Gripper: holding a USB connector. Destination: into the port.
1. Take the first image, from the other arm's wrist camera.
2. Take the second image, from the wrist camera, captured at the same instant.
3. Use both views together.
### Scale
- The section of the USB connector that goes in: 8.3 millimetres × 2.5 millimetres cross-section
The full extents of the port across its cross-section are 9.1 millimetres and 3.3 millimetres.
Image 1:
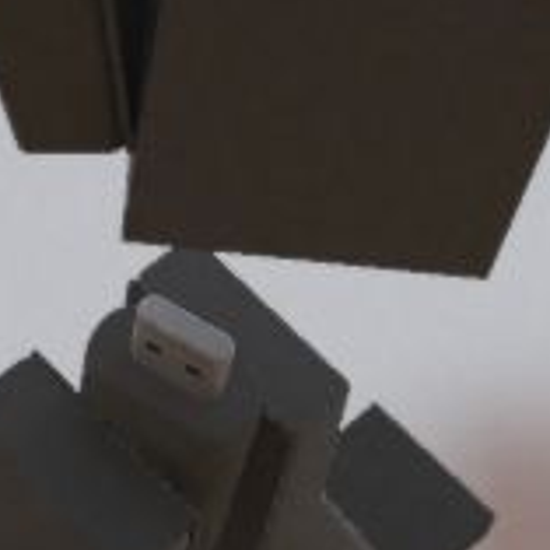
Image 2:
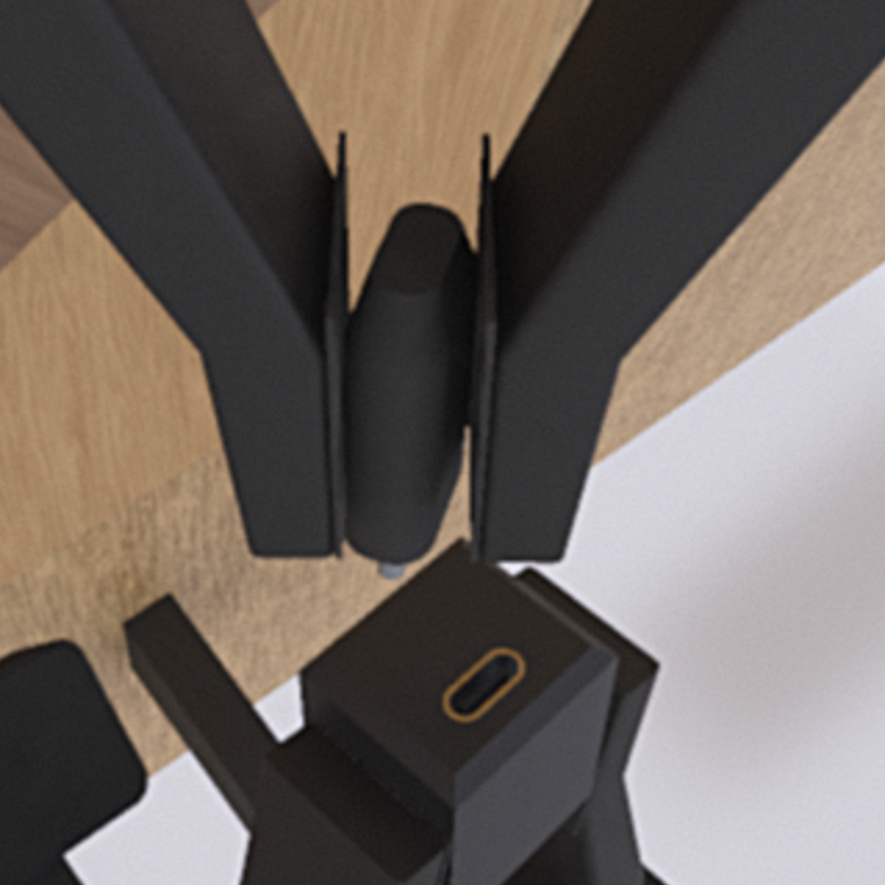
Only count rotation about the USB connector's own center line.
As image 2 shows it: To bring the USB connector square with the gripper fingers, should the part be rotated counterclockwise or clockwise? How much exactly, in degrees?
Counterclockwise, 17°
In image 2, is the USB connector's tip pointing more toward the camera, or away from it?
Away
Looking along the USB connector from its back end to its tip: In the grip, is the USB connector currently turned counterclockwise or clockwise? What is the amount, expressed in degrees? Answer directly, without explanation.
Clockwise, 17°
